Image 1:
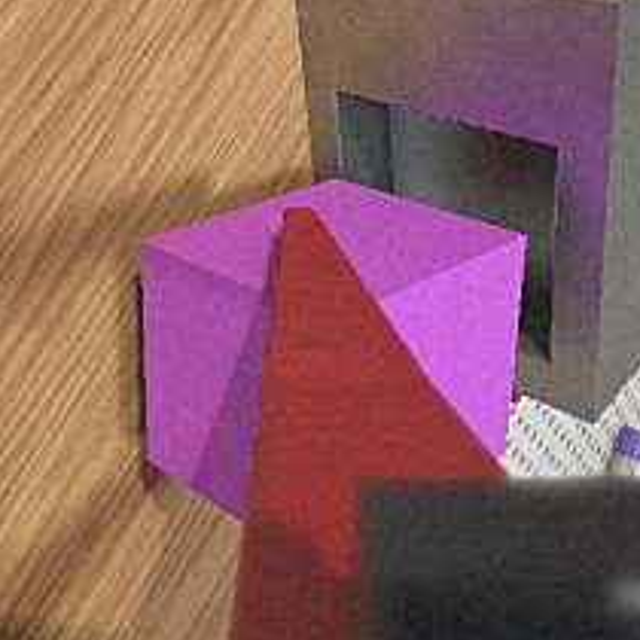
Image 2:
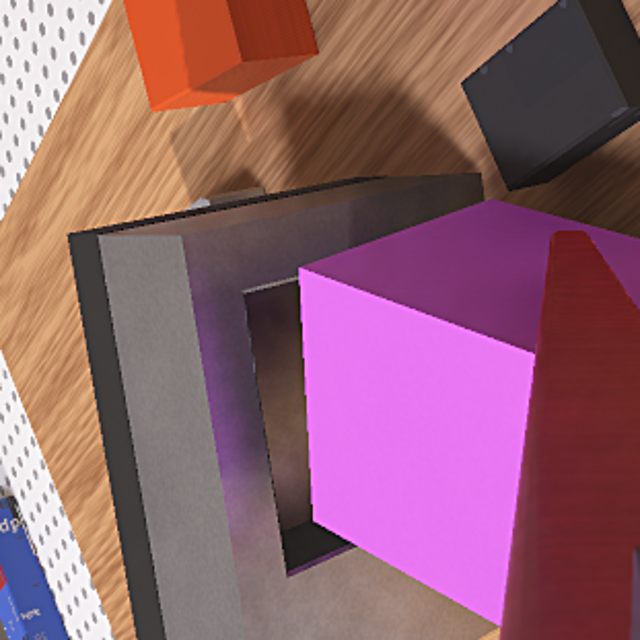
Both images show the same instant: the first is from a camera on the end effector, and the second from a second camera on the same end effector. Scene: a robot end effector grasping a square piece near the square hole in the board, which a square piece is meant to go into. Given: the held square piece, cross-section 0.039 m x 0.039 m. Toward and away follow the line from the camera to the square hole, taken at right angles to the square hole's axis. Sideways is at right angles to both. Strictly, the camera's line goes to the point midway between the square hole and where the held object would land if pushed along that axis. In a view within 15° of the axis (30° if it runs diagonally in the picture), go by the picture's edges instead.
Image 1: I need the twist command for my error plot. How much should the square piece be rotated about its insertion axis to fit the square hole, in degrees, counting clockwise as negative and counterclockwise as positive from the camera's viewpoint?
-4°
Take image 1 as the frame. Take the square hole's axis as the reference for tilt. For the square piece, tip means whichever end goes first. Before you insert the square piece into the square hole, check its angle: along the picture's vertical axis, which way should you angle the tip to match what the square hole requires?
Up
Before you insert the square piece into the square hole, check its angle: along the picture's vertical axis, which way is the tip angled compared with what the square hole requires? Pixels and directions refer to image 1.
Down
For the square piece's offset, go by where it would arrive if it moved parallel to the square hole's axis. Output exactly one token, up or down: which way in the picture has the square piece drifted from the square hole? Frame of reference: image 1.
down
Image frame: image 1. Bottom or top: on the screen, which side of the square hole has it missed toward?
bottom
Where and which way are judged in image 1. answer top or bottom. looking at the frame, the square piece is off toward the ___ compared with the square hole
bottom
